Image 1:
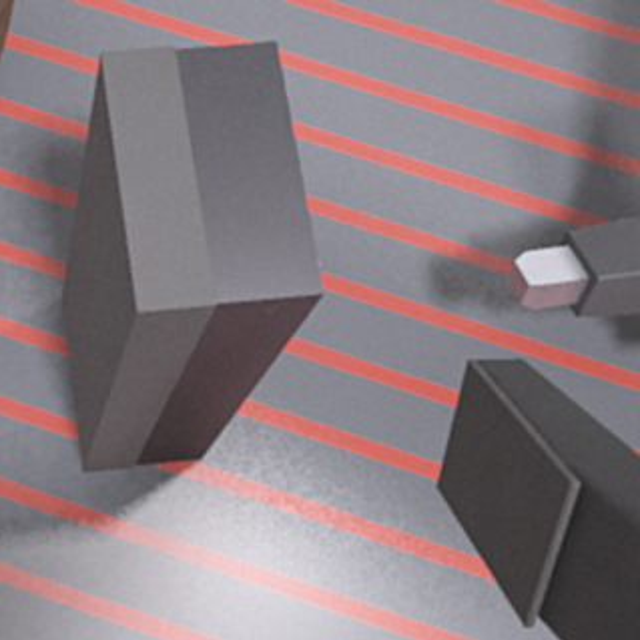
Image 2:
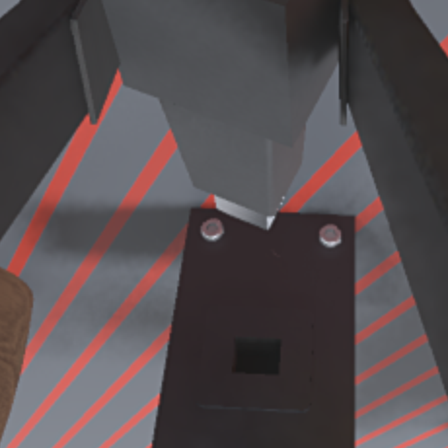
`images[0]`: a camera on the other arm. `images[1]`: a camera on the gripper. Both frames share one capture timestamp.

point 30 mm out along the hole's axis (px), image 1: [399, 288]
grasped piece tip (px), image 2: [252, 208]
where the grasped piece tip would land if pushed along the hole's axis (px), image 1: [225, 308]
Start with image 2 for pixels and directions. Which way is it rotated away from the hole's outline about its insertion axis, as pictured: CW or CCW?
CW
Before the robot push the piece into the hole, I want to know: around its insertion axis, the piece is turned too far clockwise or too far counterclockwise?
Too far clockwise
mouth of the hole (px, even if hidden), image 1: [227, 304]
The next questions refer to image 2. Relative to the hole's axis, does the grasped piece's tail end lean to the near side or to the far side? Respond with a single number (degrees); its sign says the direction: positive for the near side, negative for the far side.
1
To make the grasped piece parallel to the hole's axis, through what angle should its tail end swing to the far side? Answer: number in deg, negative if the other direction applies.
1
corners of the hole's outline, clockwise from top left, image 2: [235, 336], [281, 338], [279, 375], [231, 372]
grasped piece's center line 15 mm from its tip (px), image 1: [602, 270]
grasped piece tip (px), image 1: [518, 282]
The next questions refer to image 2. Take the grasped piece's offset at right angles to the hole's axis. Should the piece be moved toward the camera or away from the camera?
toward the camera
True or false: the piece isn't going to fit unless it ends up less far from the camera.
True
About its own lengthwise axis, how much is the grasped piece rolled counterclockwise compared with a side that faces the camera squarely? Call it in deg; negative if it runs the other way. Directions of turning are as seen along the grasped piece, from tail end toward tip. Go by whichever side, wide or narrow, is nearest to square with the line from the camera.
-34
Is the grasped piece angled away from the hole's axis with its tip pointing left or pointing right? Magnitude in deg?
right, 3°
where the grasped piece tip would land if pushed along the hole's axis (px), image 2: [258, 347]
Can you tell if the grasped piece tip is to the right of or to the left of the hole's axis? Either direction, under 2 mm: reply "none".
none
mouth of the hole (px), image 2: [256, 355]
